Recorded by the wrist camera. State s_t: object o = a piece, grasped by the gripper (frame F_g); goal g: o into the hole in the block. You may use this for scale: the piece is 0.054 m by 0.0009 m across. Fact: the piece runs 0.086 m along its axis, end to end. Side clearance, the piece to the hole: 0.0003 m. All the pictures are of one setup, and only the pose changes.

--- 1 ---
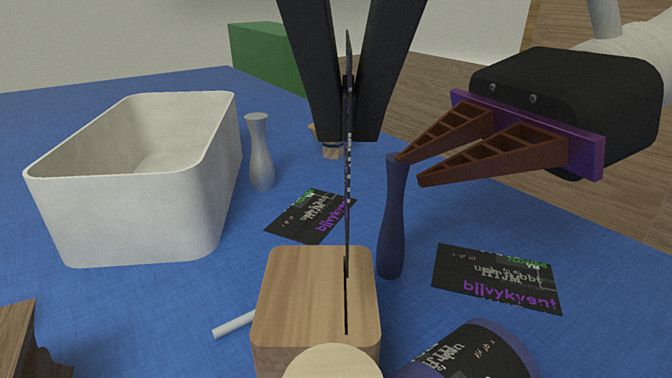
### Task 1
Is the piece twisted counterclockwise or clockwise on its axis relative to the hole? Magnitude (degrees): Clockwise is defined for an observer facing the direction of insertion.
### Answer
0°

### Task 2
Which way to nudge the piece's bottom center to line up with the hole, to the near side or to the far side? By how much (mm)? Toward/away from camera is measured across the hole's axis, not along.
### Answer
0 mm
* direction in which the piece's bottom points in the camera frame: [0.00, 0.87, 0.49]

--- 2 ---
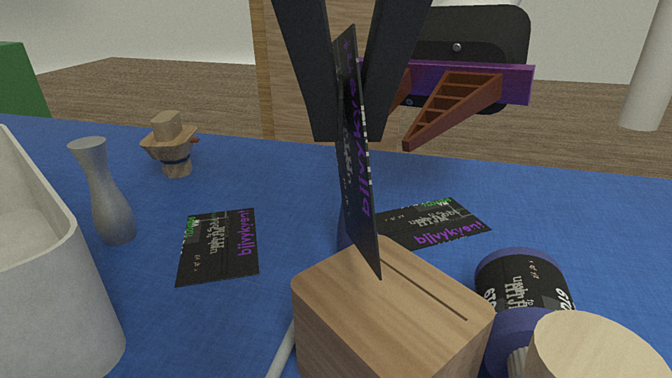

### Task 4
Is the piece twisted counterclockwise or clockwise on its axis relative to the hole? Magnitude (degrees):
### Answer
clockwise, 27°
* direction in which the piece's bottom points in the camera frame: [0.12, 0.96, 0.24]

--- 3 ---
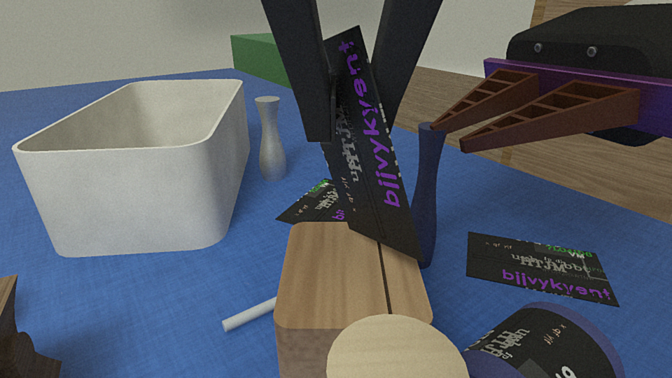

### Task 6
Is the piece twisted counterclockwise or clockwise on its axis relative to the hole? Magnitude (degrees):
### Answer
counterclockwise, 32°

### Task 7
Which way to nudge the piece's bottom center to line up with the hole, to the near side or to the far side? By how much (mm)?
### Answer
near side, 7 mm
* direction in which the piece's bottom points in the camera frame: [0.31, 0.89, 0.33]

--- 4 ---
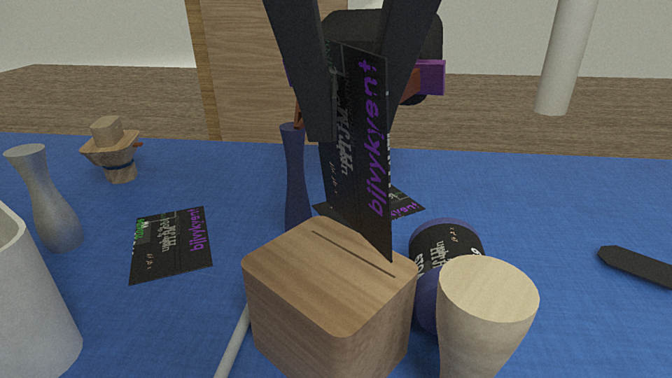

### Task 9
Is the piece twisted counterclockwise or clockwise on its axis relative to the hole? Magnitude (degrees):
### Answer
clockwise, 16°

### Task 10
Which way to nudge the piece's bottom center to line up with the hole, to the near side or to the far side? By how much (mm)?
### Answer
far side, 2 mm
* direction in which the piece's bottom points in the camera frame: [0.10, 0.80, 0.59]

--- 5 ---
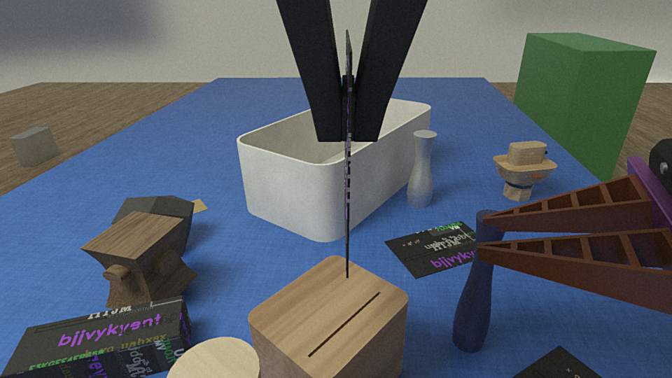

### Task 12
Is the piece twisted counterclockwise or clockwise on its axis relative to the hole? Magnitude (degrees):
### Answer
counterclockwise, 42°

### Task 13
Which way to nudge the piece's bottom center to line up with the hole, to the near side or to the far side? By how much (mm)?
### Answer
near side, 7 mm
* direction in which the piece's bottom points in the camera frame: [0.00, 0.87, 0.49]

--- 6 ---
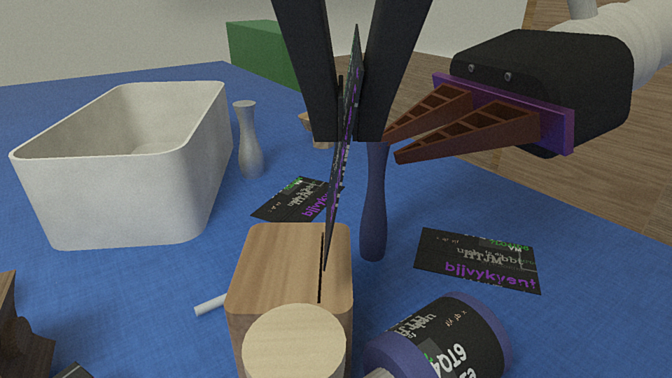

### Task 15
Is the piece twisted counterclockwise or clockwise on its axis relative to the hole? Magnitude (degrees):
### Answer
0°

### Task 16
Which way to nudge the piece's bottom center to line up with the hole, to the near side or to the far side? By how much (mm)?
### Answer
far side, 3 mm
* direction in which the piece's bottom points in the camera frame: [-0.15, 0.79, 0.60]

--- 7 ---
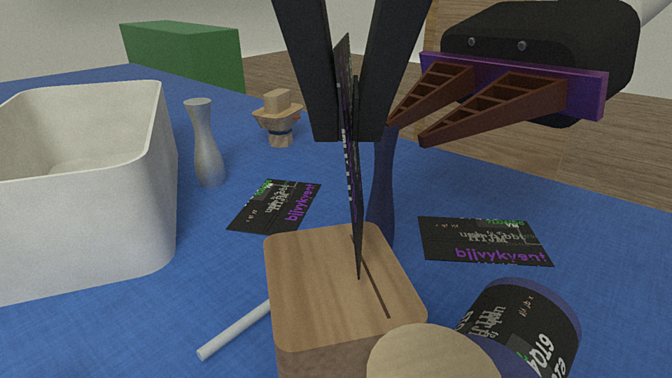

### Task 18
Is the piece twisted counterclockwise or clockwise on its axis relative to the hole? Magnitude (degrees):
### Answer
clockwise, 19°

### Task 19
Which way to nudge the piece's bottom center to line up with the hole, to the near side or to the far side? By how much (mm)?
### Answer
near side, 12 mm
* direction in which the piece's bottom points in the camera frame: [0.11, 0.89, 0.45]
